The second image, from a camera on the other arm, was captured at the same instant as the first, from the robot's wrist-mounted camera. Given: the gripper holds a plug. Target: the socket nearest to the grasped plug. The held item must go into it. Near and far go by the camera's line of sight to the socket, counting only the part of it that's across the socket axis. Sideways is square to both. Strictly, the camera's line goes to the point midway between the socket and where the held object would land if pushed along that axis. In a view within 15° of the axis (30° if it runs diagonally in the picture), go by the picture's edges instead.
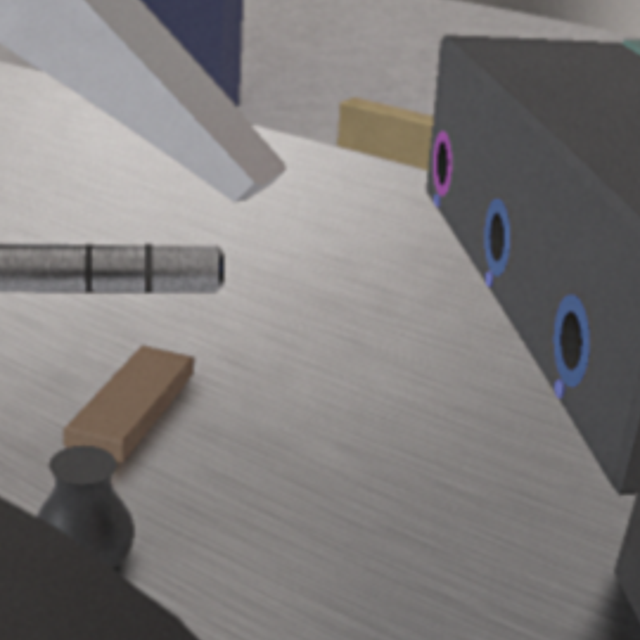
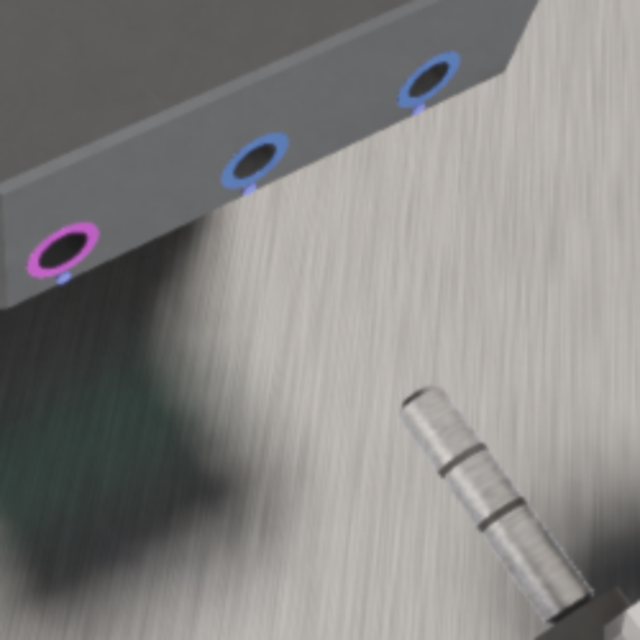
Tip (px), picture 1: (223, 268)
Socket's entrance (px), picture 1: (497, 237)
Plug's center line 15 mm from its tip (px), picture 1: (105, 268)
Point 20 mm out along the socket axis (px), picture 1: (348, 237)
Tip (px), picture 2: (416, 396)
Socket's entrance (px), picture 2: (254, 160)
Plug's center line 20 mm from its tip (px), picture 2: (518, 538)
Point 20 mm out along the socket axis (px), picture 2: (345, 279)
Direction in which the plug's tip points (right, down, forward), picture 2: [-0.49, -0.78, 0.39]
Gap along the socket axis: 35.8 mm
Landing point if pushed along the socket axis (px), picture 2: (252, 178)
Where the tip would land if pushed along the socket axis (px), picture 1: (493, 267)
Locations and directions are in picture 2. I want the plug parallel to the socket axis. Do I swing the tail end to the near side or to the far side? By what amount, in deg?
0°
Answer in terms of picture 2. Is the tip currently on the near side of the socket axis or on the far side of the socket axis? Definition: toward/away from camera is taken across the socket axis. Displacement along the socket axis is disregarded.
Far side
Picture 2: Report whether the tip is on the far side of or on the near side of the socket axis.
Far side
